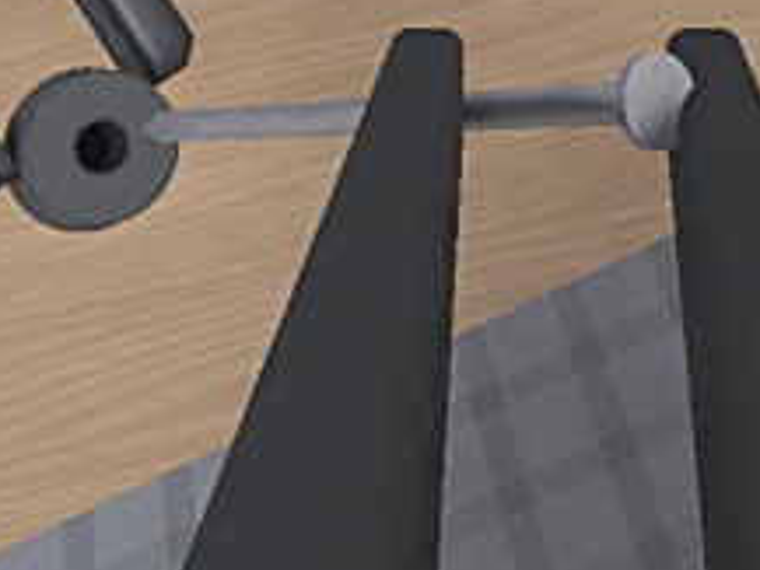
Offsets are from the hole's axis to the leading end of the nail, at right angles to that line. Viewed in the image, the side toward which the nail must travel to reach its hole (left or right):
Left
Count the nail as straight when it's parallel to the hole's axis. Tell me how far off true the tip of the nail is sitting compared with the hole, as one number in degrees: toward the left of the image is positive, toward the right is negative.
22°
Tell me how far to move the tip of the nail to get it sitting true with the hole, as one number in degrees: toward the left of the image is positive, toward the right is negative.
-22°
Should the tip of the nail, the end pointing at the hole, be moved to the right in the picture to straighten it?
Yes
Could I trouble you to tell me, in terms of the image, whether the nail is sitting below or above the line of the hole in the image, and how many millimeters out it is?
Above, 1.7 mm
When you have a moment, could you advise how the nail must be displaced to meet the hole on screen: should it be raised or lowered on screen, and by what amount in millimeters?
Lowered, 1.7 mm
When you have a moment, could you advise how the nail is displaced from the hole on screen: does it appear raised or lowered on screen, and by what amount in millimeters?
Raised, 1.7 mm
